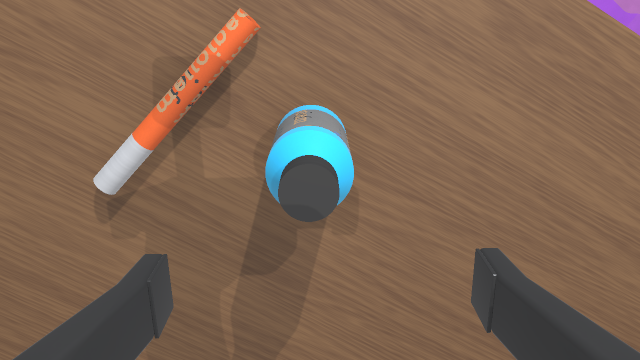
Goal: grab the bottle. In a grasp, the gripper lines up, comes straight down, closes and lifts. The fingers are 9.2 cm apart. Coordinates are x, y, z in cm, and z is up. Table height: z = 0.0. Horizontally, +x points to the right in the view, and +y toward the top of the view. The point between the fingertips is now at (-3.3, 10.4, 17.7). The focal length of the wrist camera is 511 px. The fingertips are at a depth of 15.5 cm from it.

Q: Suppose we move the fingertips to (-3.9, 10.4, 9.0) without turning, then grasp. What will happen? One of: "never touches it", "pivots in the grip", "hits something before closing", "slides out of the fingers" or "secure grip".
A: secure grip

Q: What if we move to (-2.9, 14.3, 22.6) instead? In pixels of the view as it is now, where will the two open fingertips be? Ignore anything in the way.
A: (104, 233) and (590, 225)

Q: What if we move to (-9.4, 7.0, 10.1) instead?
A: (90, 262) and (287, 259)

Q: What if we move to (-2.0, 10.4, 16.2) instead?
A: (221, 257) and (498, 252)
